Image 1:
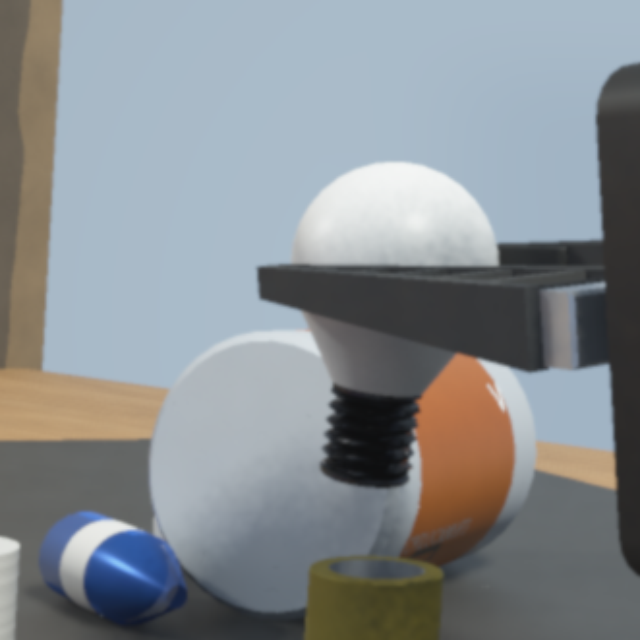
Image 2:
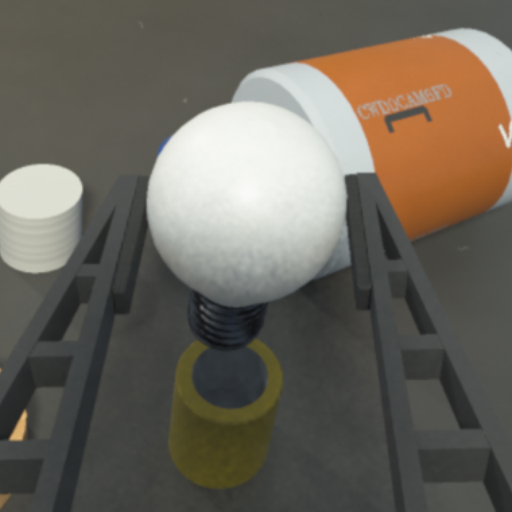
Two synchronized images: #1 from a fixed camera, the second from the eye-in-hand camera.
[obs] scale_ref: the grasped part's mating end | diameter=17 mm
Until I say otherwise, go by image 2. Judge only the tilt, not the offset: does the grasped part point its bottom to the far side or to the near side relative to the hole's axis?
Far side
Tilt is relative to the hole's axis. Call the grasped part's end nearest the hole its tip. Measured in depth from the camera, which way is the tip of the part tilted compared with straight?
Away from the camera
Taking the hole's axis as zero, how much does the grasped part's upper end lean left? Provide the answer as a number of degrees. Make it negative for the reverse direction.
-1
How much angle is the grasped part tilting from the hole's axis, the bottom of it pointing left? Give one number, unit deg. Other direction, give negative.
1
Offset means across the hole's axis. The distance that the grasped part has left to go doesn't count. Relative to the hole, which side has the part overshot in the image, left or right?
Left
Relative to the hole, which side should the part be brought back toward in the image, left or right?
Right
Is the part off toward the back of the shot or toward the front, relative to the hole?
Toward the back
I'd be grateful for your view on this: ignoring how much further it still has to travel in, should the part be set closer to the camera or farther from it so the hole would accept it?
closer
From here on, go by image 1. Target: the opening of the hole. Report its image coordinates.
(376, 568)
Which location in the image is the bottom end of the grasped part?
(364, 476)
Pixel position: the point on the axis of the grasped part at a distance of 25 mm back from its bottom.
(384, 341)
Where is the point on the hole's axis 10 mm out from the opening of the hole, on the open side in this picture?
(380, 514)
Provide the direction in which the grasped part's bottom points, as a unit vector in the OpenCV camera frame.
[-0.16, 0.98, 0.14]
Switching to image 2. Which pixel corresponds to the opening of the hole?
(230, 374)
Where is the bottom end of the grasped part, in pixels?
(225, 317)
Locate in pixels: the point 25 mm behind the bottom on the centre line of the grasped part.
(239, 246)
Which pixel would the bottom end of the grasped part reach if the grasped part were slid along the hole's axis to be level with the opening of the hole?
(217, 367)
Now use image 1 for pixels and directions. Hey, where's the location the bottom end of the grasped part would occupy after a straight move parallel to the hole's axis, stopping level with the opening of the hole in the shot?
(358, 568)
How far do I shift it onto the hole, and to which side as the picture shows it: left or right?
3.3 mm to the right
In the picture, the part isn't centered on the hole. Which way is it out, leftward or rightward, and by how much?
Leftward, 3.3 mm
